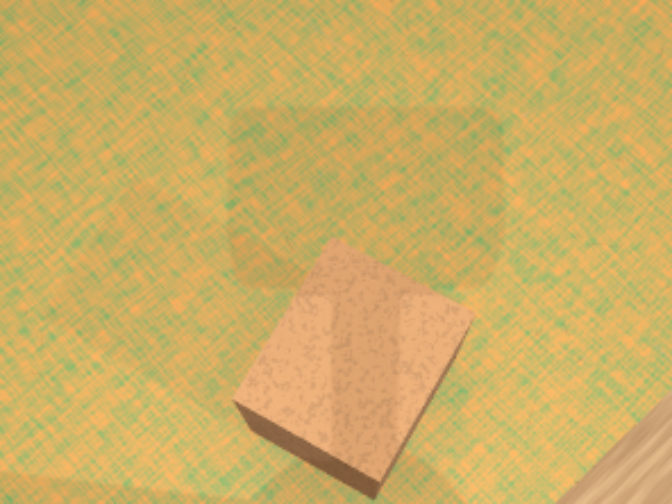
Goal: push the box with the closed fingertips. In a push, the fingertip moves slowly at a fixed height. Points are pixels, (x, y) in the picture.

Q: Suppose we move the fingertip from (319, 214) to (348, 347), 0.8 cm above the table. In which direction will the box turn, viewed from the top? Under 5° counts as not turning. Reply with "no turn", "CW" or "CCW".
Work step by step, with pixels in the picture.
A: In the picture, it goes mostly down.
The center of mass is at (354, 376). Projected to the push's height, it's at (354, 389).
The push's line passes through the center of mass.
Pushing down, through the center of mass, slides it with almost no turn.
Answer: no turn
